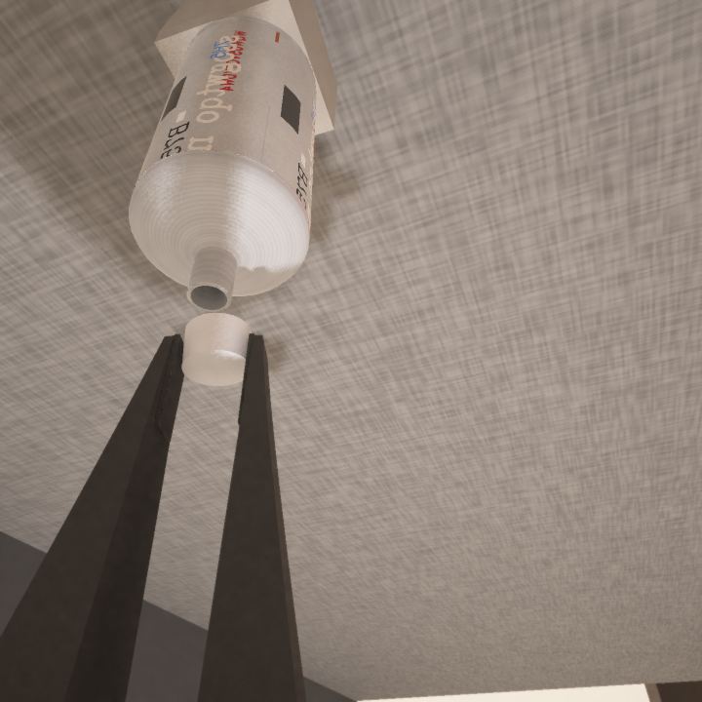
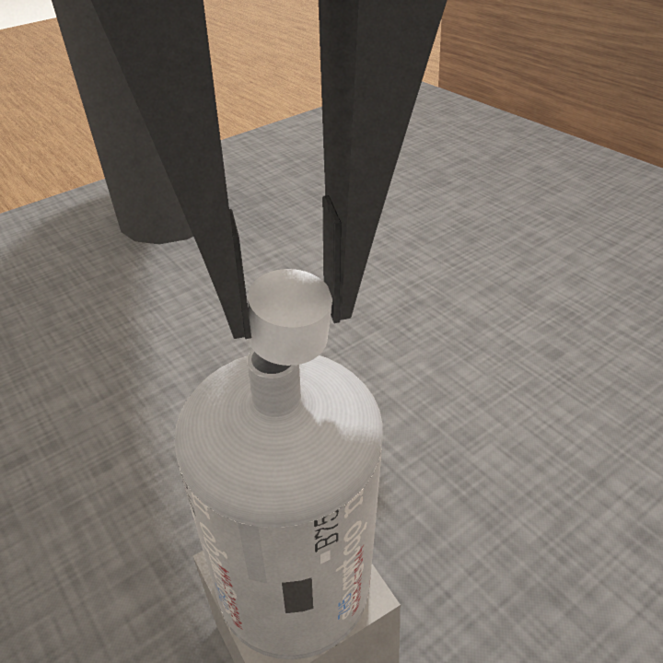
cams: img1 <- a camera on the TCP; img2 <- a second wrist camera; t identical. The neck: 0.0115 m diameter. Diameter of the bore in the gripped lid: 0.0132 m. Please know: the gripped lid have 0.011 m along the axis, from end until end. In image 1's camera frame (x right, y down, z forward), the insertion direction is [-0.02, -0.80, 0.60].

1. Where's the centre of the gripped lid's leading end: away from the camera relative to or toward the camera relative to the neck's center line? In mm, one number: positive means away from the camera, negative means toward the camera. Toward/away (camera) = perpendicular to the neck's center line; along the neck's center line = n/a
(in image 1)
1.9
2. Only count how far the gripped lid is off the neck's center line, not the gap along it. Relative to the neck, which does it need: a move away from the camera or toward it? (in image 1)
toward
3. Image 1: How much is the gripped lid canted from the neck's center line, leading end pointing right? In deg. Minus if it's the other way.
-5.4
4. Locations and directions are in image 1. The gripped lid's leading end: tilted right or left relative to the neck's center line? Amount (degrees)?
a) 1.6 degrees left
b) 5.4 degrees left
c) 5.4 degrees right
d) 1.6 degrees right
b
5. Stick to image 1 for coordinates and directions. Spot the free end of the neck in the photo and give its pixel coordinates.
[209, 298]
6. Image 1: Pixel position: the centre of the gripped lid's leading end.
[218, 332]
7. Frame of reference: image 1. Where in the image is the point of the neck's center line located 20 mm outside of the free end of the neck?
[196, 359]
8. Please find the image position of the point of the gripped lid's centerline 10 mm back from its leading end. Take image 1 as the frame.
[217, 364]
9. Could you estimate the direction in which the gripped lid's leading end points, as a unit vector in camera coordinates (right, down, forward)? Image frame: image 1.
[-0.10, -0.82, 0.56]
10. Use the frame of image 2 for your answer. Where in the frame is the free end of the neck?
[272, 358]
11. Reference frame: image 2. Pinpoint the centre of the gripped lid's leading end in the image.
[287, 336]
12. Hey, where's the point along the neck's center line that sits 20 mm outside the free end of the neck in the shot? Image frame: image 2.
[266, 289]
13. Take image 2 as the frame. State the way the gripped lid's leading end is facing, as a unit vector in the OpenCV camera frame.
[-0.09, 0.69, 0.72]
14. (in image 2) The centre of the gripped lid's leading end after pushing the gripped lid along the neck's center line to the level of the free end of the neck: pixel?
[289, 365]
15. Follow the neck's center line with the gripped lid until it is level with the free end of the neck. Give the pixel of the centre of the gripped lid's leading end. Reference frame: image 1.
[223, 305]
